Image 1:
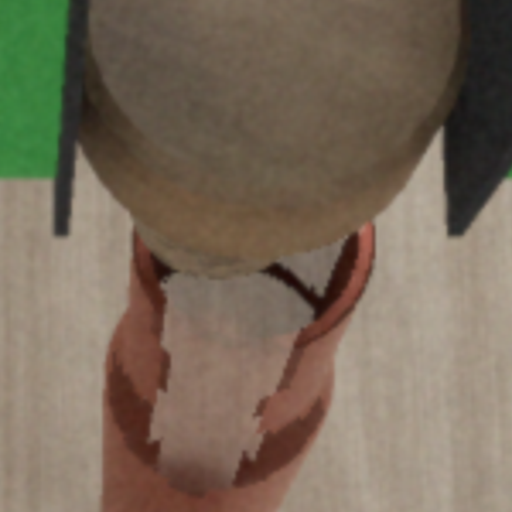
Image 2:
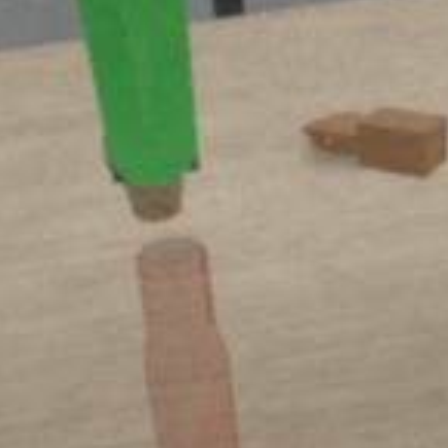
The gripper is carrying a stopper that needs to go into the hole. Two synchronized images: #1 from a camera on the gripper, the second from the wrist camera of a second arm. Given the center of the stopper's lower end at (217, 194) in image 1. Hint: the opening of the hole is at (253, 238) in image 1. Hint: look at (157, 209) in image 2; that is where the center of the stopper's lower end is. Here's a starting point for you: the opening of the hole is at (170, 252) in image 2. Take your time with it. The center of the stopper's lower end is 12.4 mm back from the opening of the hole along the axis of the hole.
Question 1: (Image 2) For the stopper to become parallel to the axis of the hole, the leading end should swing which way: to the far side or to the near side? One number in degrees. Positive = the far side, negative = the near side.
-3

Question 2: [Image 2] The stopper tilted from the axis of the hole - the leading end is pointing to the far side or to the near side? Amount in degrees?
far side, 3°

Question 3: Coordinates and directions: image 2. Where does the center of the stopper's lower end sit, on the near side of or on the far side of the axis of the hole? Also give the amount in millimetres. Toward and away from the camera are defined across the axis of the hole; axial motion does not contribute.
far side, 4.2 mm

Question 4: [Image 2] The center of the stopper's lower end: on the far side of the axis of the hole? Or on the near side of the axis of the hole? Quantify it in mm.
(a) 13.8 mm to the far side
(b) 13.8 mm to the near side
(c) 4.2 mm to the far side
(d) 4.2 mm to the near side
c

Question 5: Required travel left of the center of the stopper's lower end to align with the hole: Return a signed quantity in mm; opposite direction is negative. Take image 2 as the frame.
-1.9
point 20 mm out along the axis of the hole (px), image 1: (282, 126)
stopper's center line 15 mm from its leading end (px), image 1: (247, 98)
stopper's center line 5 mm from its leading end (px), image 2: (155, 194)
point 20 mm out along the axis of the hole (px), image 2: (161, 191)
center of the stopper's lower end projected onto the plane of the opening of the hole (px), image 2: (163, 247)
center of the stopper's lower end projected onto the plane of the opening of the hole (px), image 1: (205, 257)

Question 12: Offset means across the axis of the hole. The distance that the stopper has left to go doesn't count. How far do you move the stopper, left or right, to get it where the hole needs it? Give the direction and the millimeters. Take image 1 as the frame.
3.8 mm right

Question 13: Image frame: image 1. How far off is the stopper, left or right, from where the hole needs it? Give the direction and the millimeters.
3.8 mm left
